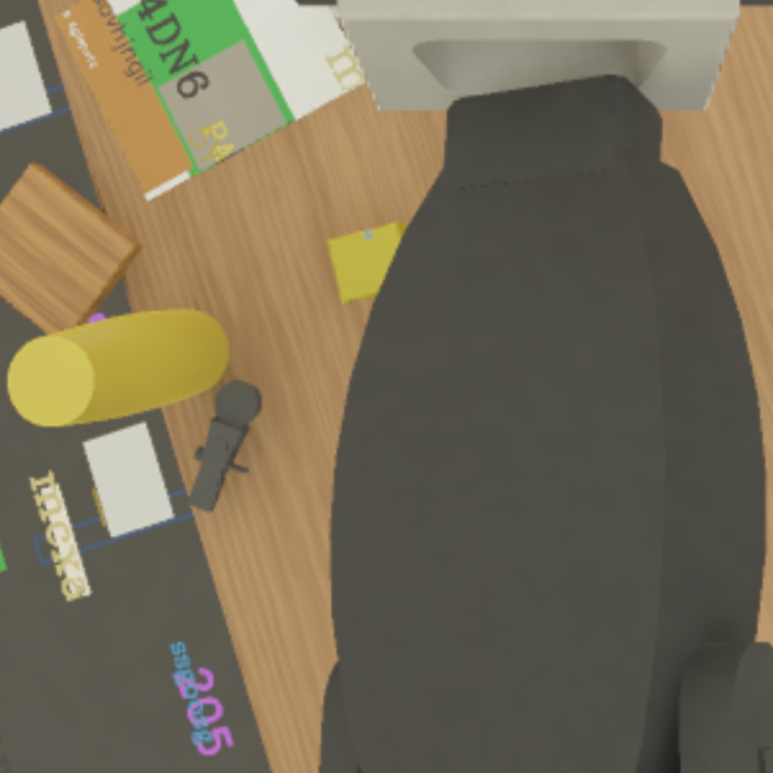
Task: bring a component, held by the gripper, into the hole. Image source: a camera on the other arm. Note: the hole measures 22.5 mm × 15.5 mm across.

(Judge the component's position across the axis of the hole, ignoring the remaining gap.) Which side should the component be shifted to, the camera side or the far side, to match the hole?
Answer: The camera side, 9 mm.
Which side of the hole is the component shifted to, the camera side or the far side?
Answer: The far side, 9 mm.
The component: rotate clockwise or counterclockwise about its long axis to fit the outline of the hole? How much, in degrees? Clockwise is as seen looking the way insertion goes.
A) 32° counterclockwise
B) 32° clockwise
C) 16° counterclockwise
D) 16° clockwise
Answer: B
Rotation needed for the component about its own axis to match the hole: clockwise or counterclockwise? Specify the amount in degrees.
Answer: clockwise, 32°
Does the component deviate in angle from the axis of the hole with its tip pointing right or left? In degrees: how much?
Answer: right, 2°
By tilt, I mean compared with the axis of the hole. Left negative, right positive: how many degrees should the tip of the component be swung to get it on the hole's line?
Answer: -2°
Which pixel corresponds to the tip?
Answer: [564, 105]
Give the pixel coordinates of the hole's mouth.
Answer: [540, 69]
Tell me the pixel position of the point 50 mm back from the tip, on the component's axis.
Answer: [542, 641]
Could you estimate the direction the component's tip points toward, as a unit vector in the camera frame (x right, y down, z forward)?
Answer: [0.04, -0.97, 0.24]
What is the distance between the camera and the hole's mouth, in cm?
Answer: 12.8 cm
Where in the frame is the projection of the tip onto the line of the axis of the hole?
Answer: [540, 75]
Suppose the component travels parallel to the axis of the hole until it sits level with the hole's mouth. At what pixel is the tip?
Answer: [564, 99]
